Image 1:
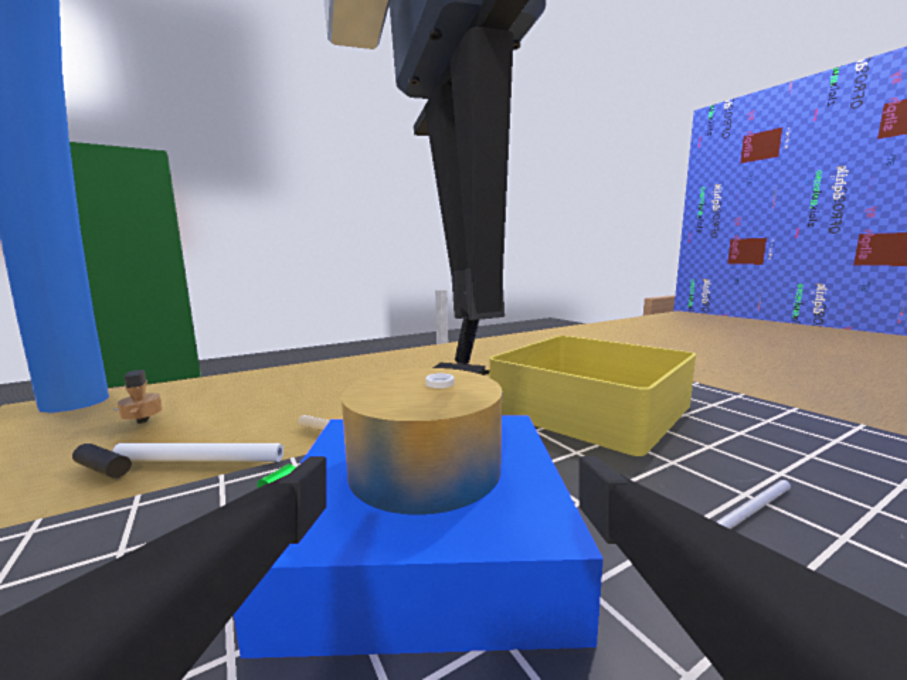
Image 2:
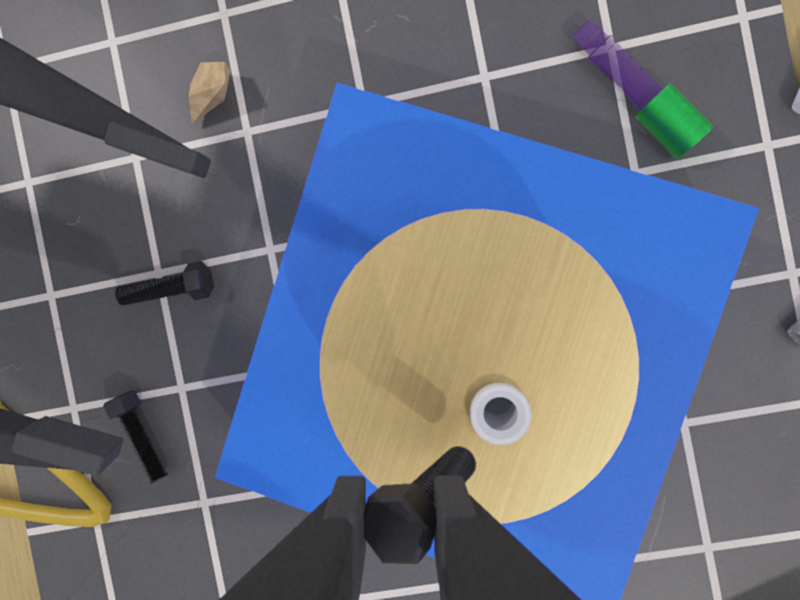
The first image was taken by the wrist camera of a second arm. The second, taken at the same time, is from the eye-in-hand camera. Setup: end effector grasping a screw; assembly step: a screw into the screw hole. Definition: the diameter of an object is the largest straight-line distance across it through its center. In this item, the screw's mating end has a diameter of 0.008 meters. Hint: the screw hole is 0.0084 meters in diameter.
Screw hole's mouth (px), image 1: (439, 377)
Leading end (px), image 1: (461, 360)
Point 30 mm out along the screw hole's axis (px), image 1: (438, 320)
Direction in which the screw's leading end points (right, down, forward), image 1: [-0.18, 0.86, 0.48]
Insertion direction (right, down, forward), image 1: [0.01, 0.98, 0.21]
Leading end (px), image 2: (460, 462)
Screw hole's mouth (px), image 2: (500, 415)
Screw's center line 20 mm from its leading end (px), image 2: (426, 496)
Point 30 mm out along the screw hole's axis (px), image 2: (509, 447)
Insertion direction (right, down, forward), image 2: [0.10, -0.03, 0.99]
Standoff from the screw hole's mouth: 10.2 mm
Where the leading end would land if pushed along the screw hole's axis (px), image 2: (461, 450)
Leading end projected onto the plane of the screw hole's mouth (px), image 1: (462, 380)

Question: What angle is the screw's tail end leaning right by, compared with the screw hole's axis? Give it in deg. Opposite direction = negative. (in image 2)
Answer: -20

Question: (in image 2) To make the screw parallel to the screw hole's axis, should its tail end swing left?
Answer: No

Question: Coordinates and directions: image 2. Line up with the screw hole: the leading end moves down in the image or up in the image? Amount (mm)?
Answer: Up, 8.8 mm

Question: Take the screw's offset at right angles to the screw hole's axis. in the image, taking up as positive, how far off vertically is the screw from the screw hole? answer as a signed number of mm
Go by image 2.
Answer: -8.8 mm

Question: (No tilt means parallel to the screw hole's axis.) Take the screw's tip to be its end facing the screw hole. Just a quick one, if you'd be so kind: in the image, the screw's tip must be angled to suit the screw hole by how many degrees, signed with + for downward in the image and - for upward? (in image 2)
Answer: +5°

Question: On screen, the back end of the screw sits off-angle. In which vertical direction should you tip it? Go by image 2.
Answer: Up
